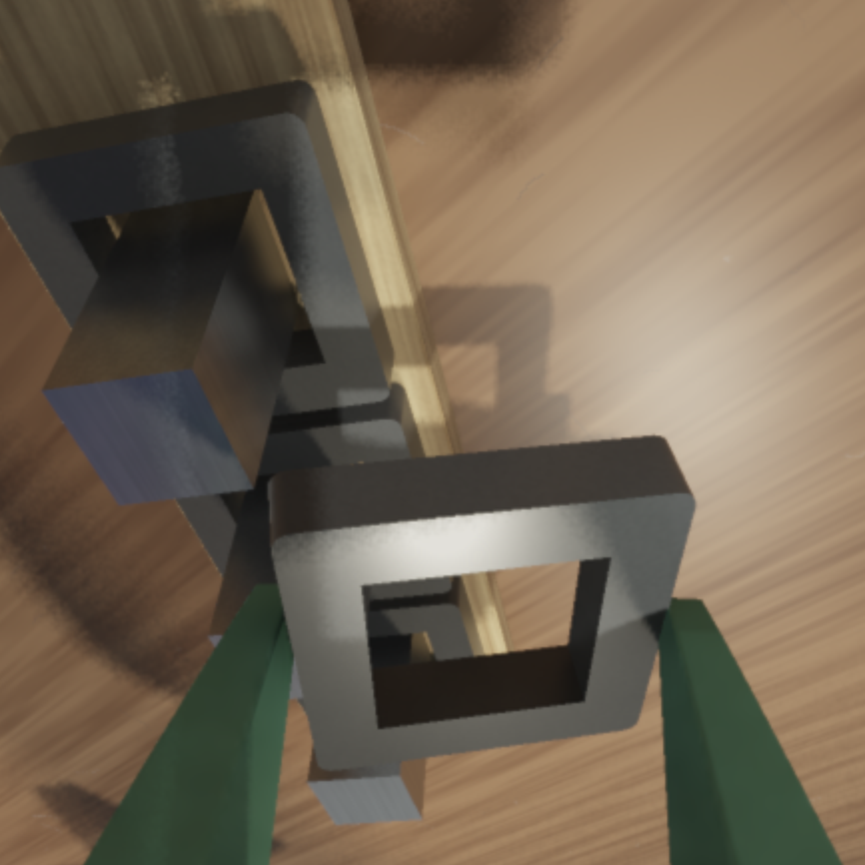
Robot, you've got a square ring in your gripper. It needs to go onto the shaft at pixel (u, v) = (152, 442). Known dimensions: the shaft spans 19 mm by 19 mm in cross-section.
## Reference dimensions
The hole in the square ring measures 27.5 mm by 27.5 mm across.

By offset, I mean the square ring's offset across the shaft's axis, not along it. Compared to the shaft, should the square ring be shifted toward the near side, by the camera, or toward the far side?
Toward the near side, 1.8 mm.
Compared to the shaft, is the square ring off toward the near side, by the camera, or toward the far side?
Toward the far side, 1.8 mm.
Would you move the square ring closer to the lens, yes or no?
Yes
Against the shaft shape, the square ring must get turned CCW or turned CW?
CCW
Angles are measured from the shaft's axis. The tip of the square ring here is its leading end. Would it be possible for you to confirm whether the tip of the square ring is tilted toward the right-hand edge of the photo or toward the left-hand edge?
It is tilted toward the left-hand edge.
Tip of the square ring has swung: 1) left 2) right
1
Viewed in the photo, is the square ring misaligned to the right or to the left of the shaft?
Right
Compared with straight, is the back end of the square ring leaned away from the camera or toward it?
Toward the camera
